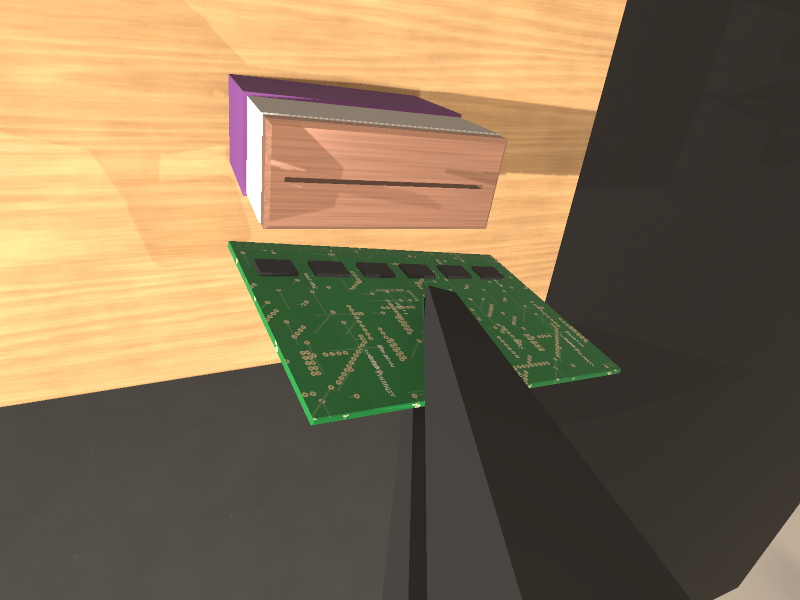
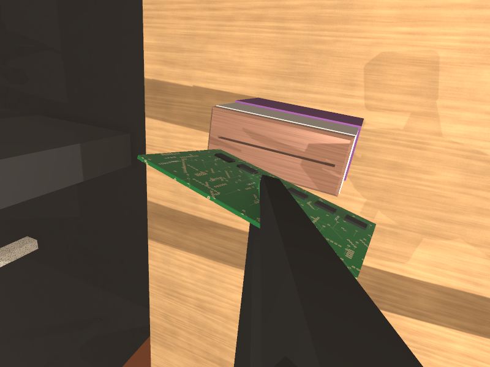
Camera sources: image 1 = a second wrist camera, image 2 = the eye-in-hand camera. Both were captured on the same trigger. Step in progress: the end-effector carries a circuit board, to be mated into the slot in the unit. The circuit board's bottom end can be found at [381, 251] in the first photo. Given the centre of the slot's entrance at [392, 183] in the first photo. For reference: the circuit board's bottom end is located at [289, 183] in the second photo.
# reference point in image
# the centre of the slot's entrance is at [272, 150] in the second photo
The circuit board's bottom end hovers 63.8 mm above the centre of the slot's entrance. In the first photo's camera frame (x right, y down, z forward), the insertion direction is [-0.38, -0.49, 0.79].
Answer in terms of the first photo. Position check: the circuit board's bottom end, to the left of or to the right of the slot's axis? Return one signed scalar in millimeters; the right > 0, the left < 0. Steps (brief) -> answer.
Leading end at [381, 251], slot at [392, 183]
Gap along the axis ≈ 63.8 mm
Pushed straight in, it lands at [325, 186]
Its miss has a component of 66.7 px to the left
Scale that way ≈ 2.33 px/mm
Offset = 66.7 / 2.33 = 28.6 mm
Answer: -28.6
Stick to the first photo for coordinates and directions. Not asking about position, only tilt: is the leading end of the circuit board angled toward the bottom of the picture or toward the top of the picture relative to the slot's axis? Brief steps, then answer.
Leading end at [381, 251]
20 mm back along its center line: [413, 288]
If it were straight, that would be at [407, 281]
The difference has a component of 9.0 px toward the bottom of the picture
At about 3.2 px/mm, that's 9.0 / 3.2 = 2.8 mm
Its tail end leans asin(2.8 / 20) = 8° that way, so its leading end points toward the top of the picture
Answer: Up
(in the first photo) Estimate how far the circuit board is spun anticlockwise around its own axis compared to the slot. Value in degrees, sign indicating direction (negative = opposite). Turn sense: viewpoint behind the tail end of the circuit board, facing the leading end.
-8
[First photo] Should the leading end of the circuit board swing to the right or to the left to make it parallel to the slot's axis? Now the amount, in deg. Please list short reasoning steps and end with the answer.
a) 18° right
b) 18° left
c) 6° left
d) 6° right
Leading end at [381, 251]
20 mm back along its center line: [413, 288]
If it were straight, that would be at [407, 281]
The difference has a component of 7.2 px to the right
At about 3.47 px/mm, that's 7.2 / 3.47 = 2.1 mm
Its tail end leans asin(2.1 / 20) = 6° that way, so its leading end points to the left
Answer: d
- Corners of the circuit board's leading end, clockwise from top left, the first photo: [237, 240], [485, 254], [483, 258], [236, 246]
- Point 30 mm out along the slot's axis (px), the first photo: [421, 207]
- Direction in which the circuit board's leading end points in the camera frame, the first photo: [-0.47, -0.58, 0.67]
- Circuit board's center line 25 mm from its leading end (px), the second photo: [269, 191]
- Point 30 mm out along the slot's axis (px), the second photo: [258, 159]
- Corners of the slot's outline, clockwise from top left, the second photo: [220, 135], [332, 163], [331, 166], [219, 138]
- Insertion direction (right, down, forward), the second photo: [0.38, -0.29, 0.88]
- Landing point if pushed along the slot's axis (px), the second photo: [311, 157]
